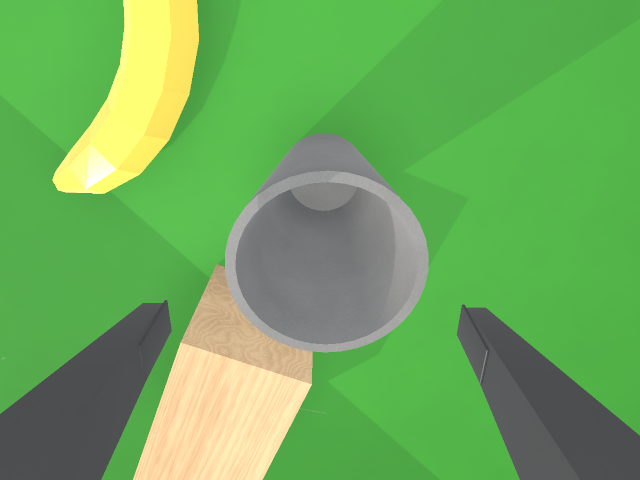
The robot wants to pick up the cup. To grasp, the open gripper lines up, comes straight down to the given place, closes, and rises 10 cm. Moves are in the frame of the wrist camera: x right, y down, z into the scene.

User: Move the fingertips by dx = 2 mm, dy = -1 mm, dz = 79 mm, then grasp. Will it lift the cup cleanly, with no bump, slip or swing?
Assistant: No

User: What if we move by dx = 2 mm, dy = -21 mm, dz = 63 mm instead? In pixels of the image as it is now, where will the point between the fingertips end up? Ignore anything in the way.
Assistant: [321, 240]

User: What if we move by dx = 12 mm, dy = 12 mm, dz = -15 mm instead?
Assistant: [363, 378]

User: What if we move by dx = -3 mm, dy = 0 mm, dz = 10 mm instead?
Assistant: [303, 311]

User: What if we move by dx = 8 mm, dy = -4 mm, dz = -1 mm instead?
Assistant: [344, 303]
